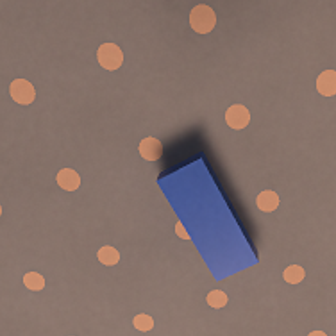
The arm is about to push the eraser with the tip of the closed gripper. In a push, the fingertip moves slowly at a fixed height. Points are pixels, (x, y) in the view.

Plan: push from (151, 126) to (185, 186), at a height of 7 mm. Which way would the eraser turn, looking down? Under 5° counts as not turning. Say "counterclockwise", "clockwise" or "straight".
straight
